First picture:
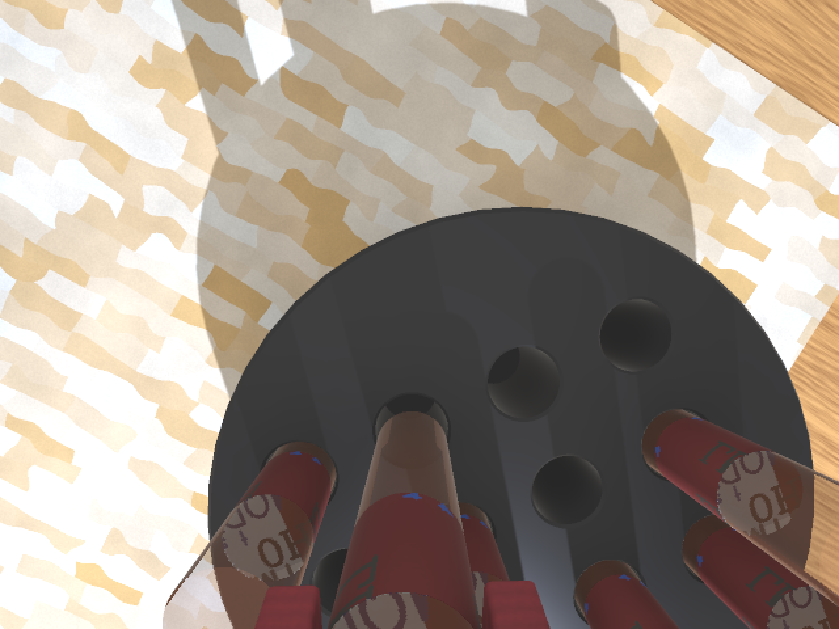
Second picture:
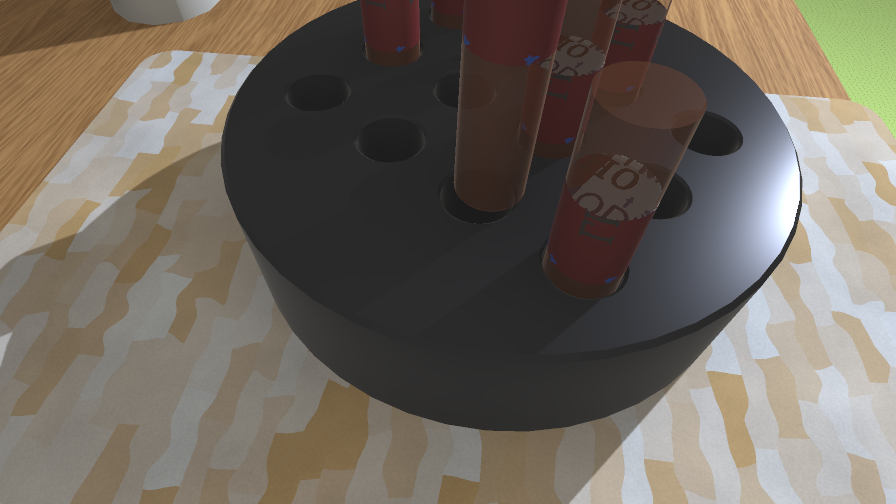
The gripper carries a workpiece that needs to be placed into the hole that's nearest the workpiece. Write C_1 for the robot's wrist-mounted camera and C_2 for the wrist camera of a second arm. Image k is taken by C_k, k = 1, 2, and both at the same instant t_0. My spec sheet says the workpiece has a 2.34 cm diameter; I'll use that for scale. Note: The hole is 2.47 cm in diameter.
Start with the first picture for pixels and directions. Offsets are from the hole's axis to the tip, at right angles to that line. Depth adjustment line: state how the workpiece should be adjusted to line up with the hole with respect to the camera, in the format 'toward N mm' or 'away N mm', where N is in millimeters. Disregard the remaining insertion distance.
toward 4 mm

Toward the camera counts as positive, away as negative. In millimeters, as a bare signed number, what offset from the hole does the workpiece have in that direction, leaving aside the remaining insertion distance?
-4

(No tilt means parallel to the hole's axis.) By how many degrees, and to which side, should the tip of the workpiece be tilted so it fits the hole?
2° to the left

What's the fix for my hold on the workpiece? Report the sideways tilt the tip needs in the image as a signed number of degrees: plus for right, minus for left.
-2°

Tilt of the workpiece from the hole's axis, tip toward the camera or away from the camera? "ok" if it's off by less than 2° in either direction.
ok

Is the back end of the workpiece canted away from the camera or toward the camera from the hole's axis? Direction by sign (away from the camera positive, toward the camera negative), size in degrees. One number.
-1

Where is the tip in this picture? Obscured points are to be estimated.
(412, 444)

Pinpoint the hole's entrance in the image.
(411, 430)

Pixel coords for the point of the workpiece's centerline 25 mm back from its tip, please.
(410, 481)

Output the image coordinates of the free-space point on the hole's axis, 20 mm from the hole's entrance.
(413, 456)

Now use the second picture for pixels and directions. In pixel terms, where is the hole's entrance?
(477, 193)

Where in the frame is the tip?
(489, 186)

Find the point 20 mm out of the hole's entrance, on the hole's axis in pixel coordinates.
(482, 146)

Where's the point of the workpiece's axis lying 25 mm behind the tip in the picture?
(497, 127)

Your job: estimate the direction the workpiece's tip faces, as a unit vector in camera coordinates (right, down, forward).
[-0.03, 0.58, 0.81]

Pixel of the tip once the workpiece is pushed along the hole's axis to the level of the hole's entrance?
(488, 190)

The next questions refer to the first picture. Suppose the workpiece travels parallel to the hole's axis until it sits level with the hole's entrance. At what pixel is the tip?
(411, 442)
